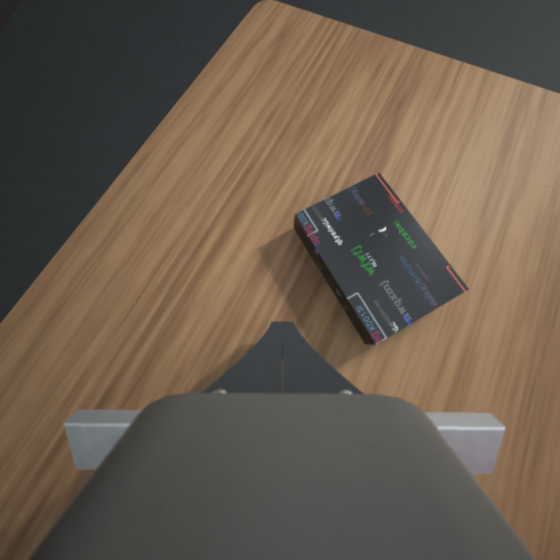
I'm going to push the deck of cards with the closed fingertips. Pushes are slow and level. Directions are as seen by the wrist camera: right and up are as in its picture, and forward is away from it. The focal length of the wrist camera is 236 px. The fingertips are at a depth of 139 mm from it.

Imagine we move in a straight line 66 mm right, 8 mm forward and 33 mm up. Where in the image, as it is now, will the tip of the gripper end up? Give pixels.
[389, 275]

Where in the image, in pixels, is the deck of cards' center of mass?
[372, 255]

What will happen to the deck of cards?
It slides, and turns counterclockwise by about 30° (seen from above).
